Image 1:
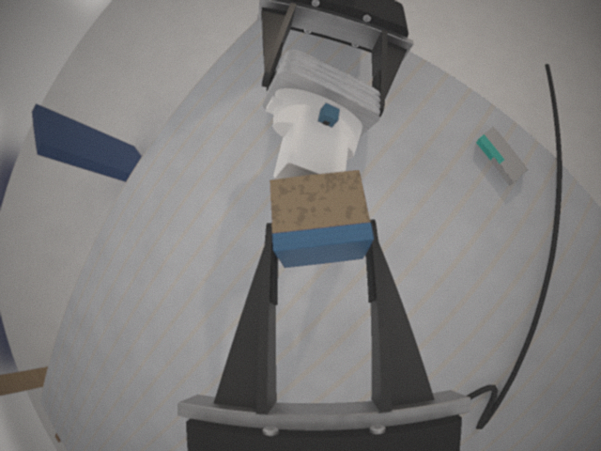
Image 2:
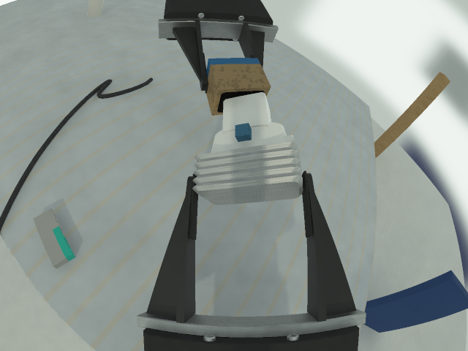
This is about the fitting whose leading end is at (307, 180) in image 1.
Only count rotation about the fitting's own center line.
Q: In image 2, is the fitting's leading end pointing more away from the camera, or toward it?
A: Away

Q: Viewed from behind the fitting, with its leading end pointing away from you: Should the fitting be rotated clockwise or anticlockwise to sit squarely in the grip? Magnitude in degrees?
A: 13° clockwise
